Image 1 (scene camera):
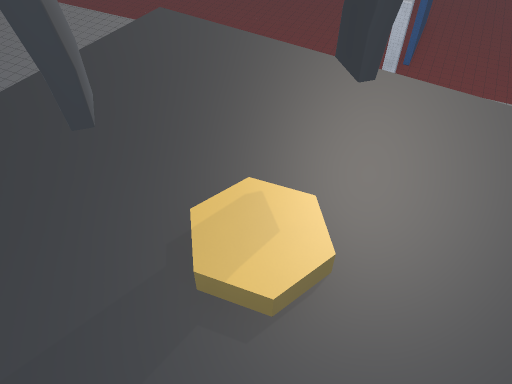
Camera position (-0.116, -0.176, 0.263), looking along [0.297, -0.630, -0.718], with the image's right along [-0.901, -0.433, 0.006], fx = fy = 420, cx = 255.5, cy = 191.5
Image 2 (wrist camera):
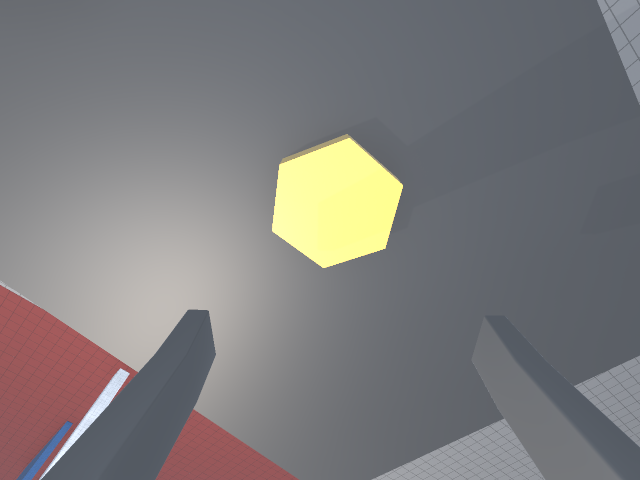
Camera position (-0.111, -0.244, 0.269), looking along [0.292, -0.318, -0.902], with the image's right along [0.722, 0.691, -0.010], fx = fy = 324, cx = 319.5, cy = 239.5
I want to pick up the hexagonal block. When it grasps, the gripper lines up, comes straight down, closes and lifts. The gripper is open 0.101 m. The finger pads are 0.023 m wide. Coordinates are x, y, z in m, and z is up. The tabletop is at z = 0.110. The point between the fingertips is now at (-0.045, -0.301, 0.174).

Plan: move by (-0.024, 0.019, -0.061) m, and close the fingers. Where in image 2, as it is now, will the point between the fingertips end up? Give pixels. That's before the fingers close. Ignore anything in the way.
(330, 207)

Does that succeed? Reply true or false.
true

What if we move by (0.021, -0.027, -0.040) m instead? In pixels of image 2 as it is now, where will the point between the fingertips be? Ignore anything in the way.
(332, 332)

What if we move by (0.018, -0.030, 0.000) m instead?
(324, 398)
